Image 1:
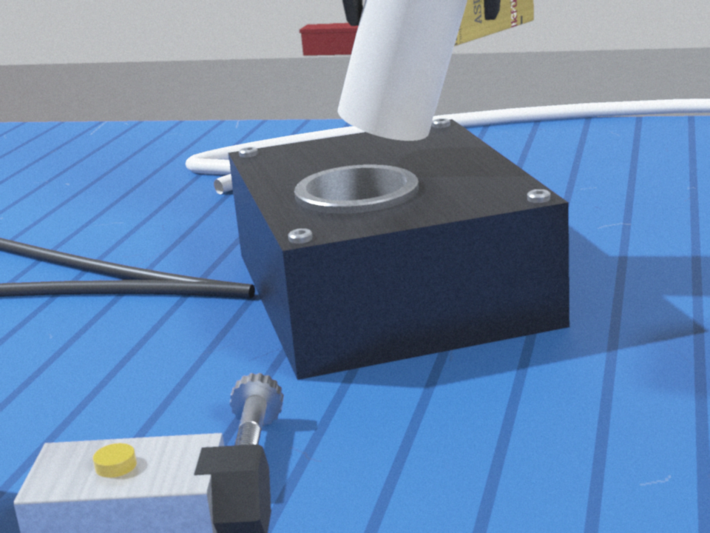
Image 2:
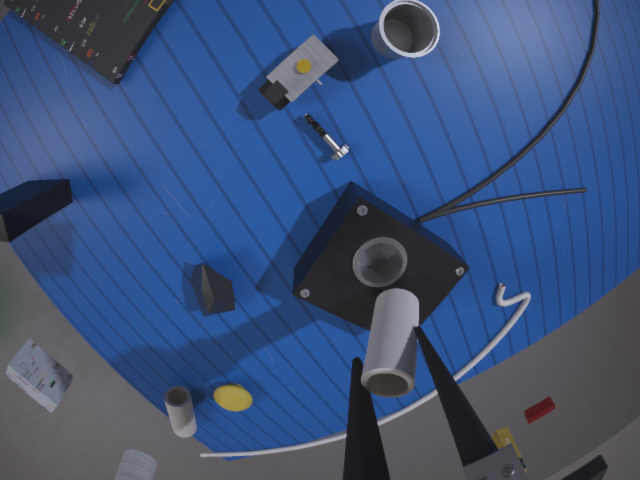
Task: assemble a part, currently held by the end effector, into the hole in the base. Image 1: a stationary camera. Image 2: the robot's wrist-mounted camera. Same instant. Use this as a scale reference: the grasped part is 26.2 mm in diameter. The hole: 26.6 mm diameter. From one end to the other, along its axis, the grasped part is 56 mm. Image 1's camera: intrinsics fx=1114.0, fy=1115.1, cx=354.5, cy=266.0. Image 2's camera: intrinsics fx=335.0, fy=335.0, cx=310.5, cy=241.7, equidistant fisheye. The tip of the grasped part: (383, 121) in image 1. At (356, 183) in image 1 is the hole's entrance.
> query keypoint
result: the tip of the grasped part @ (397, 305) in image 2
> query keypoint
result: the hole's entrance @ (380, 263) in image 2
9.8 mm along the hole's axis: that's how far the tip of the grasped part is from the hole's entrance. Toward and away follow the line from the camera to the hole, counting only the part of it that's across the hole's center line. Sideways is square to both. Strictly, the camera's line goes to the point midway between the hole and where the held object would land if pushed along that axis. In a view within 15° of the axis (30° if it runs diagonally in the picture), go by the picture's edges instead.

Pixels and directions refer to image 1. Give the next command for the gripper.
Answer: Tilt the part's rear end 18° left and 5° away from the camera, pivoting on its tip. Shift the part 9 mm left and 23 mm toward the camera. Then slide it straight in.
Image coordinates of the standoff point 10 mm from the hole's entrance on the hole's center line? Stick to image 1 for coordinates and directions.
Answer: (352, 146)
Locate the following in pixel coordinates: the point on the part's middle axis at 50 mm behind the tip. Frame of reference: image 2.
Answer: (388, 375)
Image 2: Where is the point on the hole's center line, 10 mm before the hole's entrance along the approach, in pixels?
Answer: (384, 272)
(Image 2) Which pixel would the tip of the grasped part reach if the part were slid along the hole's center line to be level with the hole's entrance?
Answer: (393, 295)
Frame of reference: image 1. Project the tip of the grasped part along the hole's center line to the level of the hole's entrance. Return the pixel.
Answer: (386, 154)
